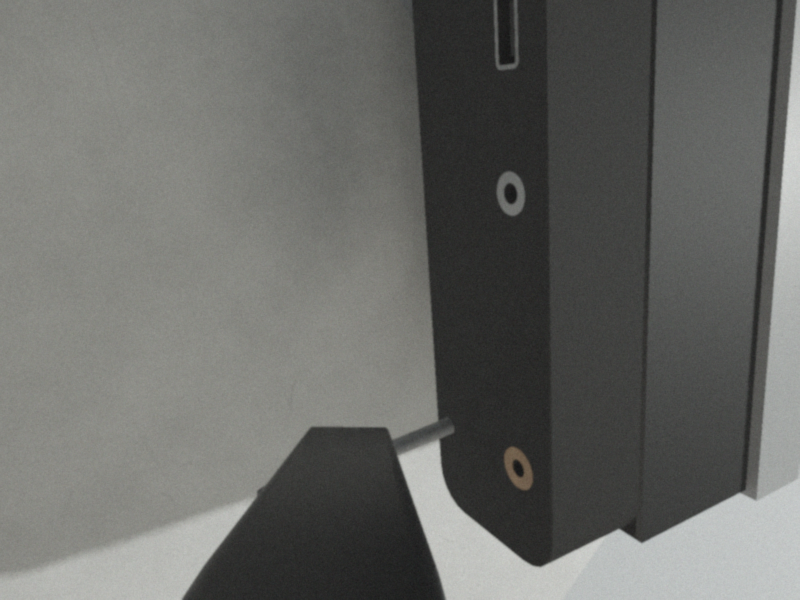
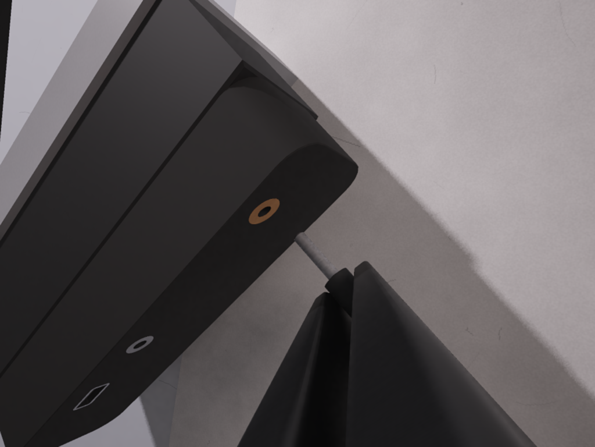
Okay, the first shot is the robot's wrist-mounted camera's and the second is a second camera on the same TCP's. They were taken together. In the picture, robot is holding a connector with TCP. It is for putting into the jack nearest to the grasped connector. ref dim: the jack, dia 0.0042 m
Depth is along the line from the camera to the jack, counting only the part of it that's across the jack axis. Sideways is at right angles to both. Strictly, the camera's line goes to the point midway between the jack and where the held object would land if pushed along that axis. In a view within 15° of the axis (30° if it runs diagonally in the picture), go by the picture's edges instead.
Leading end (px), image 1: [451, 424]
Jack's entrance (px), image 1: [518, 468]
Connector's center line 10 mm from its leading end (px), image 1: [416, 438]
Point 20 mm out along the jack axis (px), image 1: [443, 497]
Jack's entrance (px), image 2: [264, 211]
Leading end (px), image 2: [298, 235]
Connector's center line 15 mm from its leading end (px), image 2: [329, 270]
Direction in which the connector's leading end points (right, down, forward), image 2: [-0.62, -0.69, 0.37]
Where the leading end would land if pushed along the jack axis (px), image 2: [290, 225]
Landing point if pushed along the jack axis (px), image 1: [465, 419]
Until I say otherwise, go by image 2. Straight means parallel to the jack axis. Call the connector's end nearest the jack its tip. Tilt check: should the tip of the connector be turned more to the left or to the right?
right
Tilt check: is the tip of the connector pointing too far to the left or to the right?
left
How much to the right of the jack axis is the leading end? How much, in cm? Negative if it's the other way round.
0.35
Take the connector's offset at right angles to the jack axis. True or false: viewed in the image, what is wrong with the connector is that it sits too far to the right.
True
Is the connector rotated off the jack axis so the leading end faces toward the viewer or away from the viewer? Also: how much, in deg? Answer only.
1° away
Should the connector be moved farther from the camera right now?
No
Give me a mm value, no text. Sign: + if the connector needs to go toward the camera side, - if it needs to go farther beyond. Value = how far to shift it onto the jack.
20.5
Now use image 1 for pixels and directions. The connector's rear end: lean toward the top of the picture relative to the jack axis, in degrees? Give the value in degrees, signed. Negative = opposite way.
-3
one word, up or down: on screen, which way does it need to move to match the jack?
down
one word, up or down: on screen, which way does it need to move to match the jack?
down
